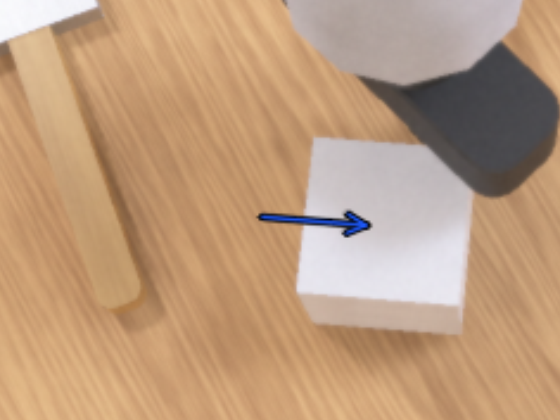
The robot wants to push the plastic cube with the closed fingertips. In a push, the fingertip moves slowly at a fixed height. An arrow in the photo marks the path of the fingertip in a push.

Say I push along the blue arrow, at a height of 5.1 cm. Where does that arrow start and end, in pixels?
From (261, 216) to (366, 225)

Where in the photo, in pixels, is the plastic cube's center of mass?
(389, 239)

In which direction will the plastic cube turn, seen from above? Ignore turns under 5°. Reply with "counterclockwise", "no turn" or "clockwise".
no turn
